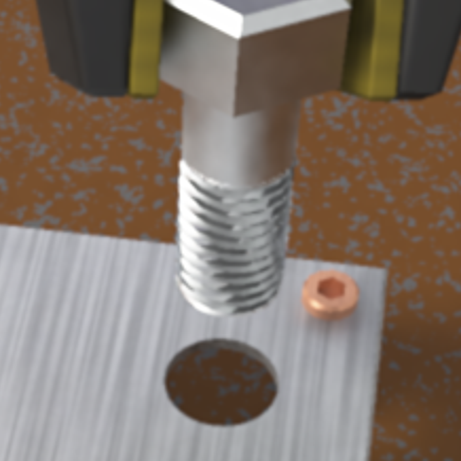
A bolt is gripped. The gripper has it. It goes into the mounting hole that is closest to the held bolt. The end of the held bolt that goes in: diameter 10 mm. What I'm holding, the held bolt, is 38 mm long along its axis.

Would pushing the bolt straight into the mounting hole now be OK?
Yes. It's lined up and straight, so push it straight in.
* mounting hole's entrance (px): (221,381)
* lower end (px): (228,280)
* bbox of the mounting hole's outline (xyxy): [164, 338, 278, 426]
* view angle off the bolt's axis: 42.3 degrees
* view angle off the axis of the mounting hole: 39.4 degrees
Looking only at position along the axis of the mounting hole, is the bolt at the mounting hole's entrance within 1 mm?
no
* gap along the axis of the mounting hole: 14 mm
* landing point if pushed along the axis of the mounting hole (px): (220,379)
